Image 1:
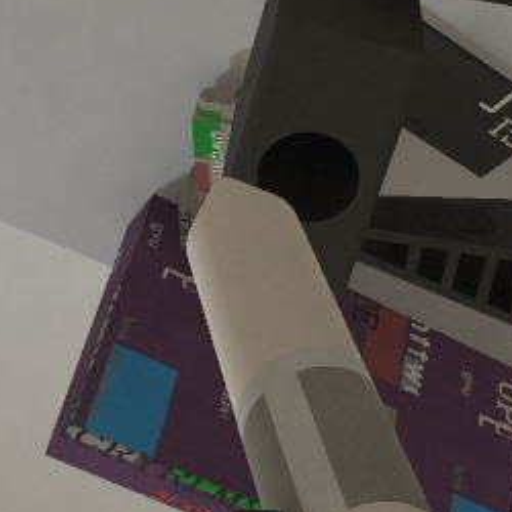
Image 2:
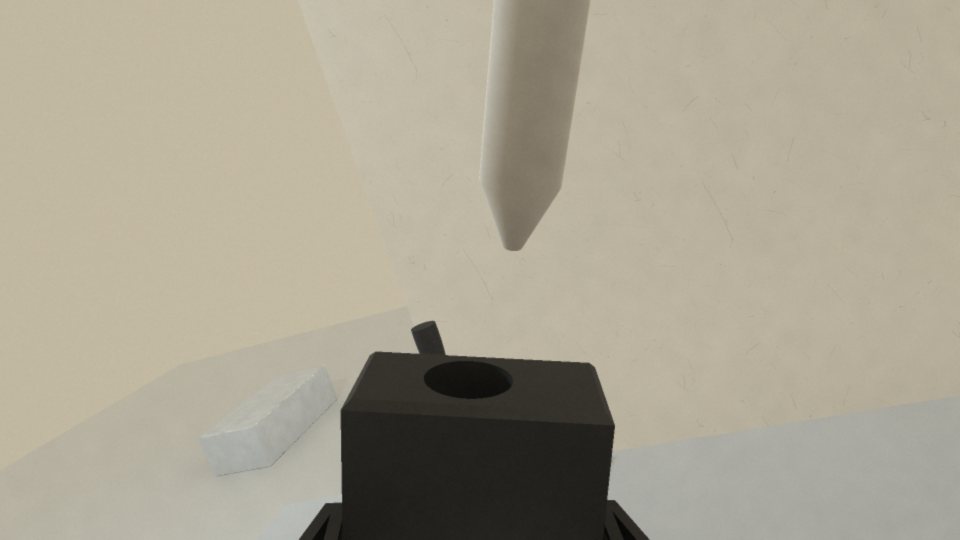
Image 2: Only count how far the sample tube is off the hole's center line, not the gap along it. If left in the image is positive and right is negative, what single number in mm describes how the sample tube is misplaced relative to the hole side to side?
-7 mm
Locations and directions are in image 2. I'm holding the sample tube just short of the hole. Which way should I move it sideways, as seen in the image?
Left.
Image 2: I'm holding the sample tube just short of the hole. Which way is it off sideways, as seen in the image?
Right.
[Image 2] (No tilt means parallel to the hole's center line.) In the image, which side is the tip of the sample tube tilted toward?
Left
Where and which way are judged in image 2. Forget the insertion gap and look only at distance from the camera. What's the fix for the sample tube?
Move it toward the camera.
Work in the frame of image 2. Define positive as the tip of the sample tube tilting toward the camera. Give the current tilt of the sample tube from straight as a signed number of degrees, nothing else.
-16
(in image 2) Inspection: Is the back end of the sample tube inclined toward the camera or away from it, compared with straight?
The back end is inclined 16° toward the camera.
